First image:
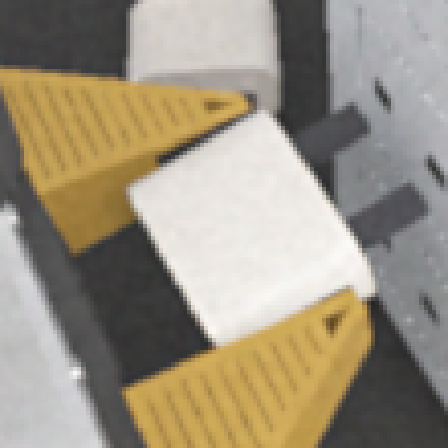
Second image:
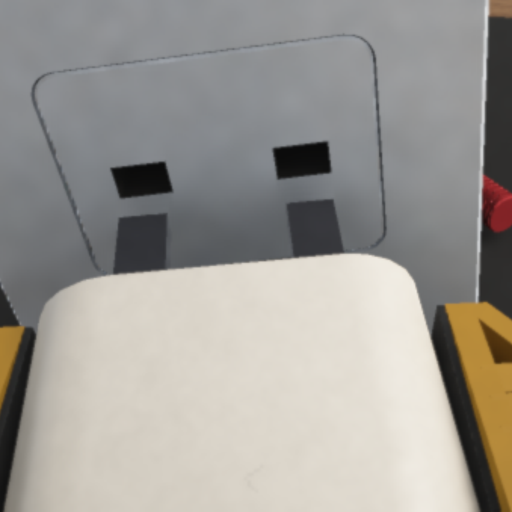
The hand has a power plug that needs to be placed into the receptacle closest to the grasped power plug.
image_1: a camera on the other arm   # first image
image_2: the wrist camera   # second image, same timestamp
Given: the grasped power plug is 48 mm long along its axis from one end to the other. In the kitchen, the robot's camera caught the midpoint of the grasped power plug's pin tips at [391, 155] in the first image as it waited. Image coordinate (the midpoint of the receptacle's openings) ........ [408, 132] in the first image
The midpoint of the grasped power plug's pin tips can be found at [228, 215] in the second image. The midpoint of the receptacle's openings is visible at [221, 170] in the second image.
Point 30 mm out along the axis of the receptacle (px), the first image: [268, 188]

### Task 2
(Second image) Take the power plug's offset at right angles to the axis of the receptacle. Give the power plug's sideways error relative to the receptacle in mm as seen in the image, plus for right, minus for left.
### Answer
+1.3 mm

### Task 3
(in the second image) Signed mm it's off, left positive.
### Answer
-1.3 mm
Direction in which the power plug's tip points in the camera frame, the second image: [-0.11, -0.68, 0.72]
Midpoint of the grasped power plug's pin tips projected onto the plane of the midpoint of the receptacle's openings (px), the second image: [229, 197]

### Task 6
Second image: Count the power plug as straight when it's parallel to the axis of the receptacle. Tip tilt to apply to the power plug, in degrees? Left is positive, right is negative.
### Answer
-5°

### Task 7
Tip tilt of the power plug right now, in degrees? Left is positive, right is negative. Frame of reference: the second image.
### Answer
+5°

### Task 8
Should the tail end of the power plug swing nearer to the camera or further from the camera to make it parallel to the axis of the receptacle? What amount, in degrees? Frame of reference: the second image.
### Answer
10 deg nearer
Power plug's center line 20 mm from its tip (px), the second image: [235, 348]

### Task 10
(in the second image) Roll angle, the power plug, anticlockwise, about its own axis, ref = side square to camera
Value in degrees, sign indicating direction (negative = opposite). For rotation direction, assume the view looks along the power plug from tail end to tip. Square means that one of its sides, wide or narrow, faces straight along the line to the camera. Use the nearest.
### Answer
+2
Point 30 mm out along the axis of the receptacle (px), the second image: [206, 341]
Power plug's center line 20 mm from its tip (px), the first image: [304, 207]
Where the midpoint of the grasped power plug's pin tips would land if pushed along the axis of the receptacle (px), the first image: [408, 148]
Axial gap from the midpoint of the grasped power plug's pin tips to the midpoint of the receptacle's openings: 3.9 mm

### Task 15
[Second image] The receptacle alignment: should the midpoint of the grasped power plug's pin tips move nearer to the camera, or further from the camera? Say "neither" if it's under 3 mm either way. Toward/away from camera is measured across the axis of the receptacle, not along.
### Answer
Nearer

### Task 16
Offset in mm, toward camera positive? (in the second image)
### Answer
-4.5 mm

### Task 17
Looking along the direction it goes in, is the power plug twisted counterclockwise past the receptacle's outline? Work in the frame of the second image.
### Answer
No.

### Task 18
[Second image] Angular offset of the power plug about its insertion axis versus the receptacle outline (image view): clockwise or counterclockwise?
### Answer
clockwise

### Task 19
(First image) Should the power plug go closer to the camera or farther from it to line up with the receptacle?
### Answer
Closer

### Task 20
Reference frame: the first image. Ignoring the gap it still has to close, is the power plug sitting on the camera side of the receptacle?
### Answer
No
